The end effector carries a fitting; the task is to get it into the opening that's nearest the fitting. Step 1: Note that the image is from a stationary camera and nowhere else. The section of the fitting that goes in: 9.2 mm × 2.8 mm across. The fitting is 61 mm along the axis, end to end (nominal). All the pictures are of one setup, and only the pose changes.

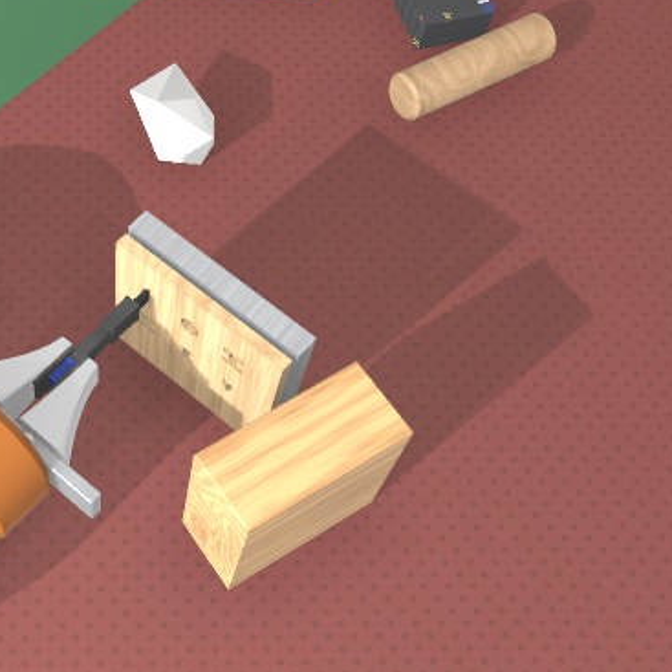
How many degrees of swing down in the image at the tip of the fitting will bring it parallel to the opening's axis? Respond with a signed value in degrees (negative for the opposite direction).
0
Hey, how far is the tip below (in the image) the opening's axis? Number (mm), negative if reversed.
0
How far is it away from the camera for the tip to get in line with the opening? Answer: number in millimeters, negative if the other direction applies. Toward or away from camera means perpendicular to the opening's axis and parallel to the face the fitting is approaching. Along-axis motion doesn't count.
0
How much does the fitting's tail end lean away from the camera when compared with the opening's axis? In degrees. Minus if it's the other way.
0
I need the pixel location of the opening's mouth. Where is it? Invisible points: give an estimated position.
[146, 293]
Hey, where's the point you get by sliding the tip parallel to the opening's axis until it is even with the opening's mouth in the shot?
[146, 293]
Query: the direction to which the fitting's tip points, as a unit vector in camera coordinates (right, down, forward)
[0.67, -0.67, 0.31]

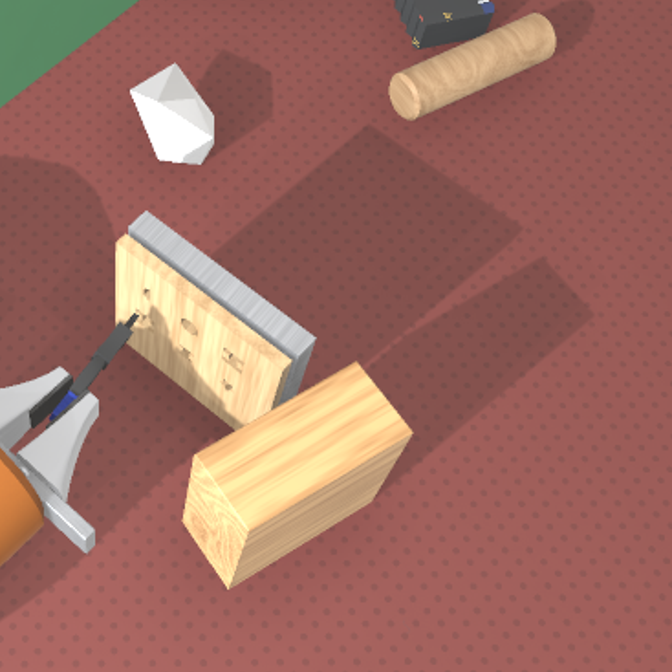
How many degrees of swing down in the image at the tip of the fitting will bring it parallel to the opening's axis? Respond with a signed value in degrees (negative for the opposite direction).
7
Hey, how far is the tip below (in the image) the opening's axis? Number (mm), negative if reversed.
4
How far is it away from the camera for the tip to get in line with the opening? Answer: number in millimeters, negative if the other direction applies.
-1
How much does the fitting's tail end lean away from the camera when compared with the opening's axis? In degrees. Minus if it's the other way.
-3
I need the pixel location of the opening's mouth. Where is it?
[146, 293]
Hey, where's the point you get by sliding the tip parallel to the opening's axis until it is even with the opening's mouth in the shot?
[151, 300]
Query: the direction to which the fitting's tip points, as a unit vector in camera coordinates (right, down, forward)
[0.57, -0.74, 0.35]

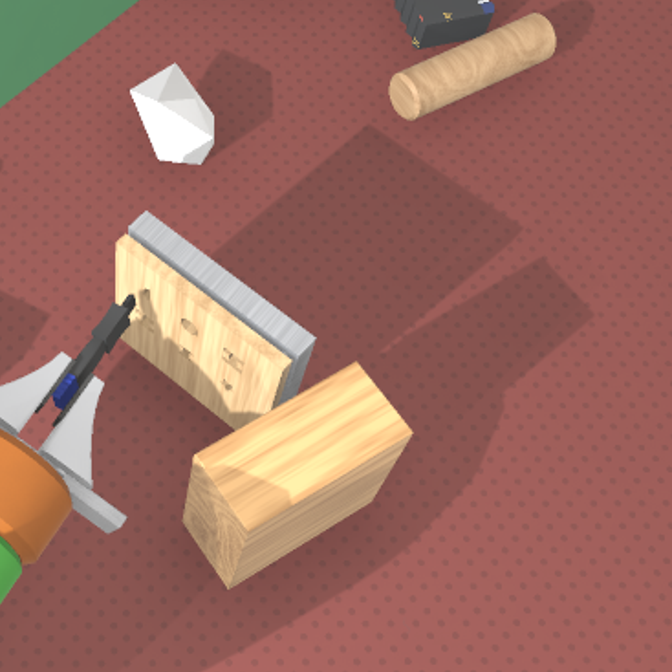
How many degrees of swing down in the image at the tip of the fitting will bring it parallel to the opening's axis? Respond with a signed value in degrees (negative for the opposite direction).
9
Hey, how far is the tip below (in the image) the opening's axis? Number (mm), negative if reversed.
-3
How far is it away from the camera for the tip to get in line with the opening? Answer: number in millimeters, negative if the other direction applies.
-2
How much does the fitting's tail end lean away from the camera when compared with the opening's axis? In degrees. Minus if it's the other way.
-3
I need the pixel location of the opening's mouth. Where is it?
[146, 293]
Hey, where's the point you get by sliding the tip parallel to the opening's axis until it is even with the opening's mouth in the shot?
[140, 290]
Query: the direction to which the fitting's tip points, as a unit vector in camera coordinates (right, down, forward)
[0.54, -0.77, 0.34]

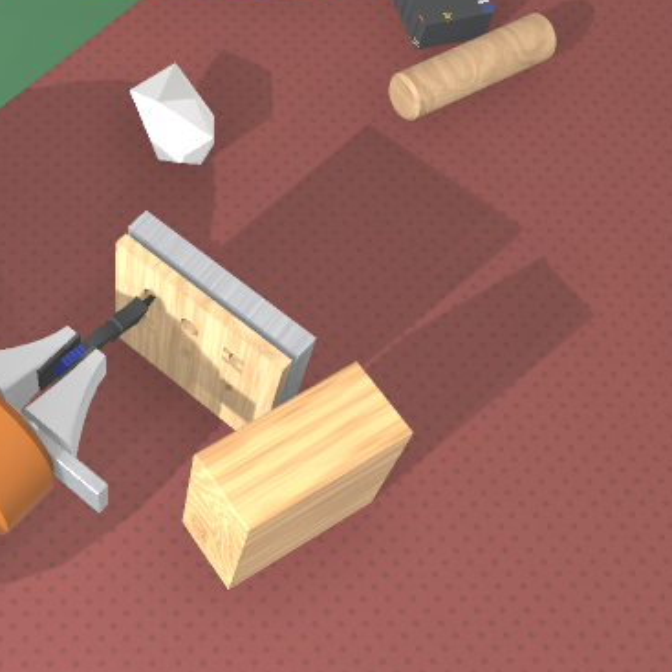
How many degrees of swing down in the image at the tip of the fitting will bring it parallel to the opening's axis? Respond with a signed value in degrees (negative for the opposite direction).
-5
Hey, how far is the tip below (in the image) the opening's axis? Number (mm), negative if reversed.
3
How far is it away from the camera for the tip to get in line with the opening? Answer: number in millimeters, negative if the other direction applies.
3
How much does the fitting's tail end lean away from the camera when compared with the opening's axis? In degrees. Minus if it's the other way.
-17
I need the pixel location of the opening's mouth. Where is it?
[146, 293]
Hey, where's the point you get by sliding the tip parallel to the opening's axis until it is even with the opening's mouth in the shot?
[153, 296]
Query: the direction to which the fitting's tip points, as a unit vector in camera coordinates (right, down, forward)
[0.63, -0.52, 0.57]

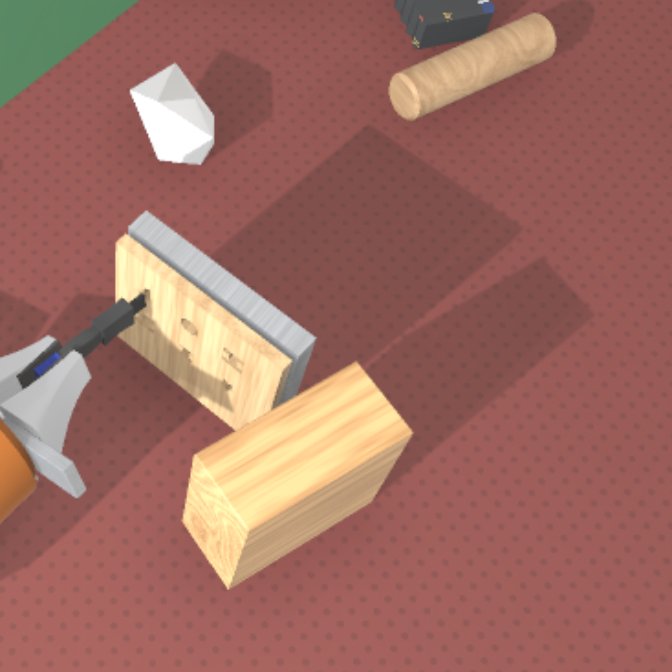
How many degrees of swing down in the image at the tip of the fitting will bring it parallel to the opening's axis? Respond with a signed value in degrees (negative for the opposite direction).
-6
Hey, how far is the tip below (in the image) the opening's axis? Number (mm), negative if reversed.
1
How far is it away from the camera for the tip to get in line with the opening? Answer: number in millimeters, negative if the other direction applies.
-2
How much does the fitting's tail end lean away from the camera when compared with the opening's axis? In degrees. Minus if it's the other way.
3
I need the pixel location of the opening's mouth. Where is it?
[146, 293]
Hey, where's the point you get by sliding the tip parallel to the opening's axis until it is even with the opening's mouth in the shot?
[146, 295]
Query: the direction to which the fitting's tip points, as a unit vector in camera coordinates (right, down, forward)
[0.76, -0.60, 0.26]

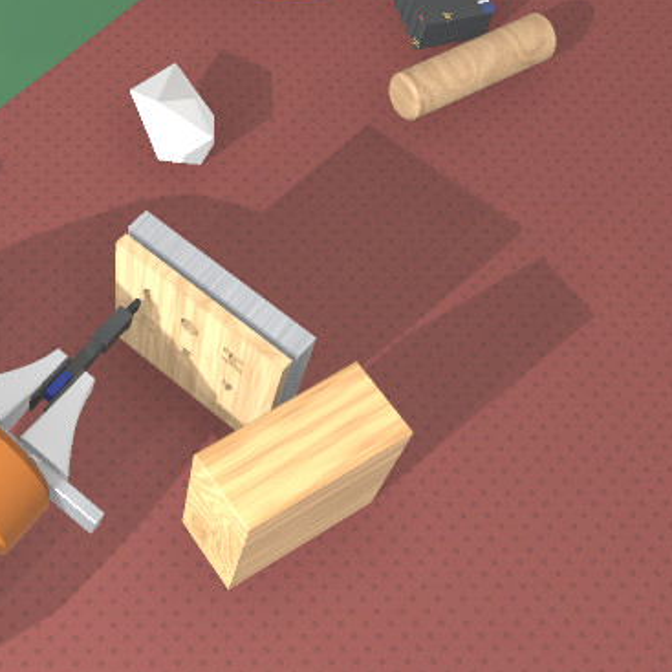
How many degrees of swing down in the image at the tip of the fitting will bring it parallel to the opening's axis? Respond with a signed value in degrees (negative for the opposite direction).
3
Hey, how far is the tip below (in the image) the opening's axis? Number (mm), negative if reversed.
0
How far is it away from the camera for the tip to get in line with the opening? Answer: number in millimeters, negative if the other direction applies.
0
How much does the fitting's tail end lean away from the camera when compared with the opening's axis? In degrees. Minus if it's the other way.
-1
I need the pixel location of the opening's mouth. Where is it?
[146, 293]
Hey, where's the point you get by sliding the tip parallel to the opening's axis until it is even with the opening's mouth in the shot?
[146, 293]
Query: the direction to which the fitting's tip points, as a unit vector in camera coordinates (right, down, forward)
[0.64, -0.70, 0.32]

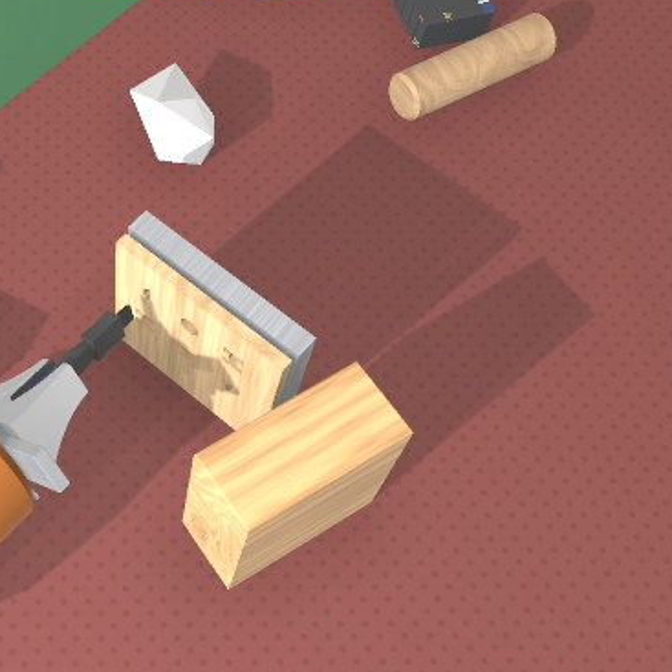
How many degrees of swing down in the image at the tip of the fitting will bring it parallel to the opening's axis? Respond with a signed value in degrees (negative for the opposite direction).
0
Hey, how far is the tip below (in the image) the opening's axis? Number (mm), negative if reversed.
0
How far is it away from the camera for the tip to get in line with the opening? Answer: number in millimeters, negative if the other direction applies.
0
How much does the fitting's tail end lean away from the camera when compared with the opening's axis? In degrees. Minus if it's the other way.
-3
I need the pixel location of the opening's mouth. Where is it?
[146, 293]
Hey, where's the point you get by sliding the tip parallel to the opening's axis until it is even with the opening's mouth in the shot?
[146, 293]
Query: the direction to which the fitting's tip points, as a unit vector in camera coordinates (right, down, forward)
[0.66, -0.65, 0.37]

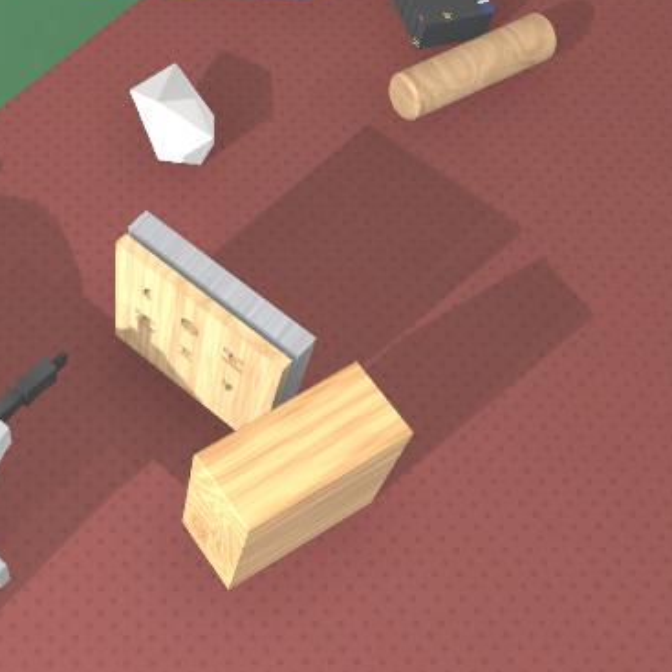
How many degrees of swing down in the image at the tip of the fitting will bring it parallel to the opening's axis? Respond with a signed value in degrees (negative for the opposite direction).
-3
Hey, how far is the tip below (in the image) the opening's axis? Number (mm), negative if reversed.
-5
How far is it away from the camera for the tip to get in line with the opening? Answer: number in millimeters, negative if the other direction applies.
-2
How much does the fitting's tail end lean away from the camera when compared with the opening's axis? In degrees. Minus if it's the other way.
-4
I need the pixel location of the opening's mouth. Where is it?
[146, 293]
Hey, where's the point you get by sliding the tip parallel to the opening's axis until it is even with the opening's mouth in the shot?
[137, 287]
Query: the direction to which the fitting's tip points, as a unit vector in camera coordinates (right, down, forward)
[0.69, -0.62, 0.38]
